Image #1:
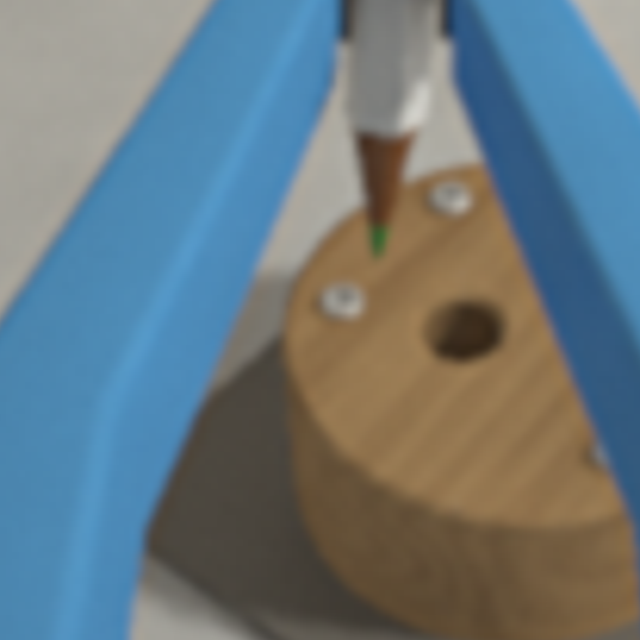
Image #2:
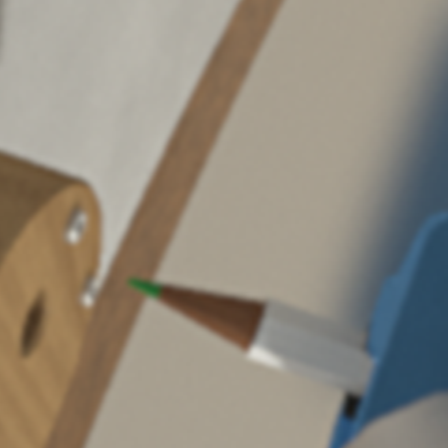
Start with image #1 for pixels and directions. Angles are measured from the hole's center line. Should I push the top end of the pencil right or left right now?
Left
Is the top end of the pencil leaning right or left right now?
Right
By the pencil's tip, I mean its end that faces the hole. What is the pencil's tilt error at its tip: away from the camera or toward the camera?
The tip is off by 11° toward the camera.
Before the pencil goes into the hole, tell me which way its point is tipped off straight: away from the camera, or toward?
Toward
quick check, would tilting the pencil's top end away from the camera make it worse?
yes
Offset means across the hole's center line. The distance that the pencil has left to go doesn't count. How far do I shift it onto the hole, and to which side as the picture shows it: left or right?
10.8 mm to the right
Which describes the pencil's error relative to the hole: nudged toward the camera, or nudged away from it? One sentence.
It's nudged away from the camera.
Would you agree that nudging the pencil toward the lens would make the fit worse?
No
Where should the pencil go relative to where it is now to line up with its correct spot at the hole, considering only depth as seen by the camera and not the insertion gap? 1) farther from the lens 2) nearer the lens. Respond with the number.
2
